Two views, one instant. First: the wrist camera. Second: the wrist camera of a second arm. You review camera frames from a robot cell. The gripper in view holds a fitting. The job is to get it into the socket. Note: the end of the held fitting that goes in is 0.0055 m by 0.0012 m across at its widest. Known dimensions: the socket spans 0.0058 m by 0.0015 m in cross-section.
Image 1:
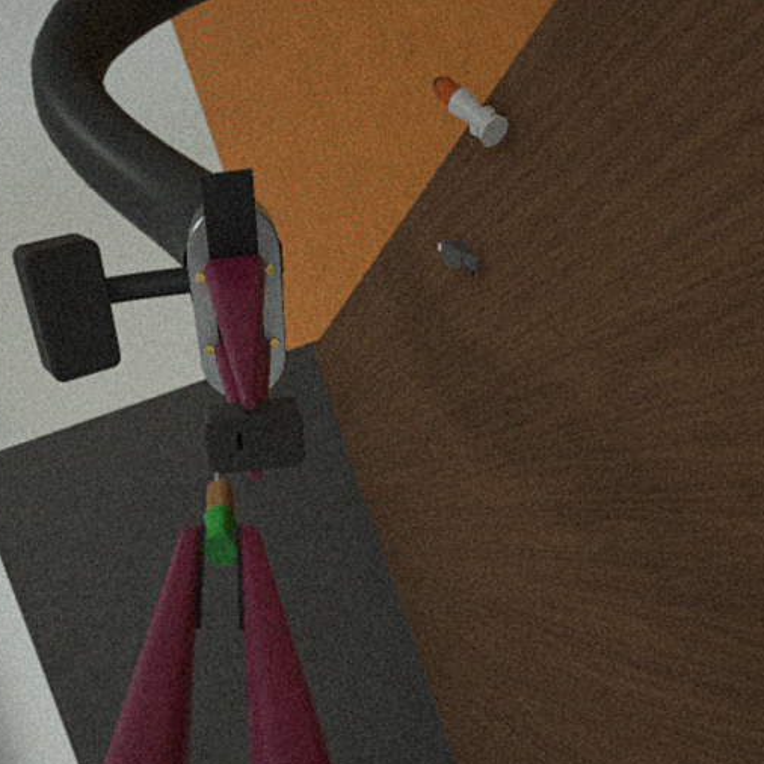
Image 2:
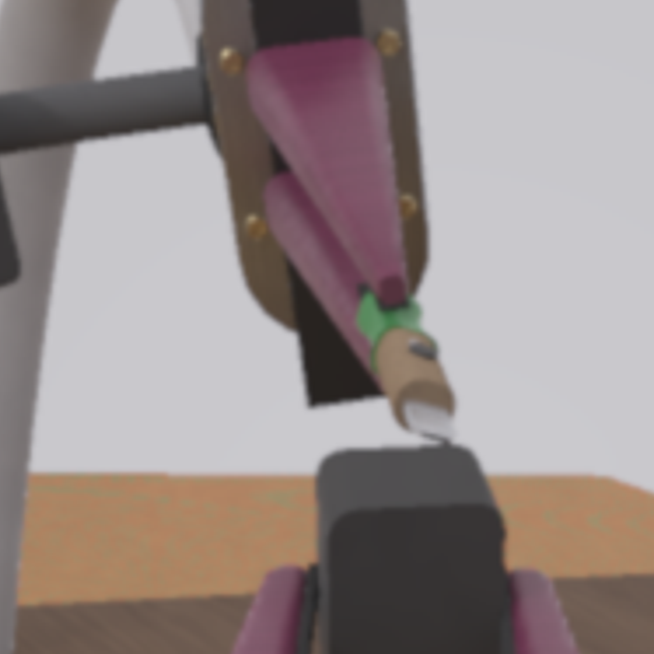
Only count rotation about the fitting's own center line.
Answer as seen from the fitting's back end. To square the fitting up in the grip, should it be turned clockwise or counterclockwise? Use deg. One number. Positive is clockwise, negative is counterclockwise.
25
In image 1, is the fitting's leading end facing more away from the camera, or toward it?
away
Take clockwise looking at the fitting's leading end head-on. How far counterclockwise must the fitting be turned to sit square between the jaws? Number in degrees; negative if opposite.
25
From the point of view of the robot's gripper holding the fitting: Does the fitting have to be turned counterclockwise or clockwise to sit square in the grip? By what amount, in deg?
clockwise, 25°
